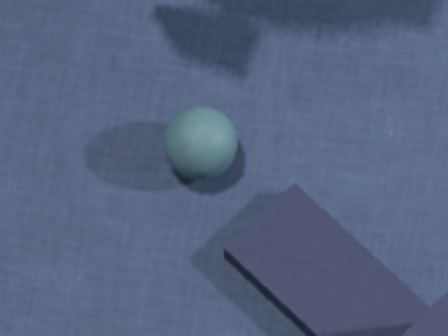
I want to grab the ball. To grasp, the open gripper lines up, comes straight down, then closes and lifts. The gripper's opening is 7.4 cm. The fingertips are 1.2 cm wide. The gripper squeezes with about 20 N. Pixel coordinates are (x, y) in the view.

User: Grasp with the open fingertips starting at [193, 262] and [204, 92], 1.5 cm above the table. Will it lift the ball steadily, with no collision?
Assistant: Yes
